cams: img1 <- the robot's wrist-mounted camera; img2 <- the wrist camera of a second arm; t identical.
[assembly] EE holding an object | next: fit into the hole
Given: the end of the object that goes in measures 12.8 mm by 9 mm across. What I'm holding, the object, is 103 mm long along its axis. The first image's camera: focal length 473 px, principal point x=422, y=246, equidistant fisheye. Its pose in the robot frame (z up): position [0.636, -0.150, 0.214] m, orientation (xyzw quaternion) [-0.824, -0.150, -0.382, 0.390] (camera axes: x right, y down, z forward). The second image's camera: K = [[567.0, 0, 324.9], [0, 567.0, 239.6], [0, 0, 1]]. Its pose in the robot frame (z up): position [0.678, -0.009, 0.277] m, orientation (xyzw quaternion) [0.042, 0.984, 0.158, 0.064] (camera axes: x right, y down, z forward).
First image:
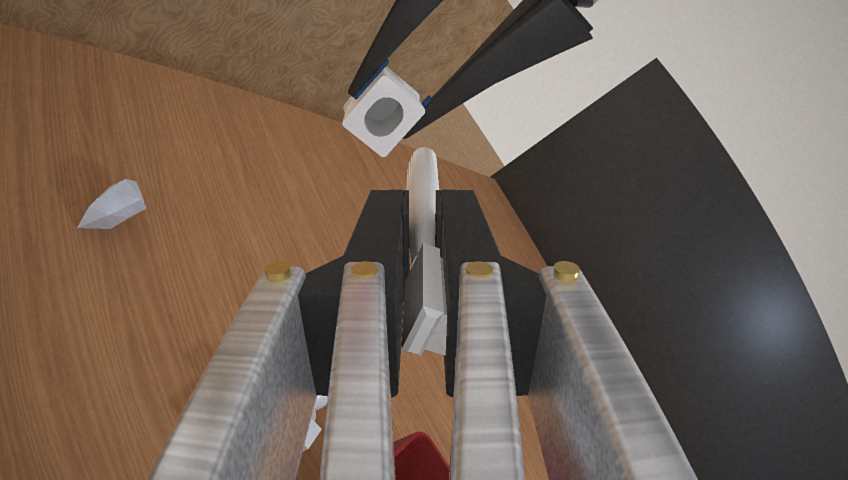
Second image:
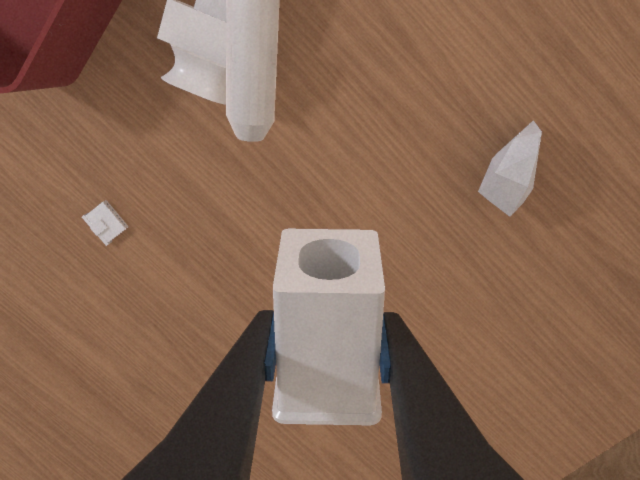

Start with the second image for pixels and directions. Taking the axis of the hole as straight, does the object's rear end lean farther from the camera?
Yes
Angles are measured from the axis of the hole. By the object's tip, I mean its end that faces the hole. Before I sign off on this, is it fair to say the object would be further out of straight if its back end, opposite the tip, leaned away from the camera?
Yes
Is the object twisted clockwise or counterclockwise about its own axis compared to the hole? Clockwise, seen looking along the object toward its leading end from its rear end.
Counterclockwise
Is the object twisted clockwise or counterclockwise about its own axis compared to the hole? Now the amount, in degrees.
Counterclockwise, 20°
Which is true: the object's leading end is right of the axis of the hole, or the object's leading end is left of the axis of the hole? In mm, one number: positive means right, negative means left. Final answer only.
-17
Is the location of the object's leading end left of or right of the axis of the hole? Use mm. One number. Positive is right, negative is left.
-17
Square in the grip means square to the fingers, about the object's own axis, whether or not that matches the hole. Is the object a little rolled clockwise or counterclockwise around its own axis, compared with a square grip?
Clockwise
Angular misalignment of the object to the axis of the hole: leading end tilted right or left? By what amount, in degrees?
Left, 4°
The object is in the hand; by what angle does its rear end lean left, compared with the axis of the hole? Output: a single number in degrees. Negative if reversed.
-4
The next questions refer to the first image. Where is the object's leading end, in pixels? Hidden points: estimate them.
x=422, y=160
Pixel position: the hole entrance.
x=383, y=117
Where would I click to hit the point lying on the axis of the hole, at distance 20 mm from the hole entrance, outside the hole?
x=385, y=127
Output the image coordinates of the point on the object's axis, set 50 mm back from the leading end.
x=422, y=214
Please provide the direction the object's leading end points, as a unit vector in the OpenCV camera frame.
[0.00, -0.47, 0.88]
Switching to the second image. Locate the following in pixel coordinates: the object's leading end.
x=249, y=136
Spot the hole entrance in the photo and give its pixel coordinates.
x=329, y=258
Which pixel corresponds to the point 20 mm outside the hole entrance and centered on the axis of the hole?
x=330, y=180
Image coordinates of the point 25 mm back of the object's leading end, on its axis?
x=252, y=7
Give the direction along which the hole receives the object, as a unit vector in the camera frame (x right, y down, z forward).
[-0.01, 0.87, 0.50]
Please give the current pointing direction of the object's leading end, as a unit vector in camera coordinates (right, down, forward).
[-0.08, 0.90, 0.43]
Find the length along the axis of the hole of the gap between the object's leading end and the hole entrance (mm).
30 mm
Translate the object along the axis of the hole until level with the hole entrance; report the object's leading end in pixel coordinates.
x=256, y=258
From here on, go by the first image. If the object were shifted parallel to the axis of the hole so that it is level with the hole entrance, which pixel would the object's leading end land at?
x=414, y=140
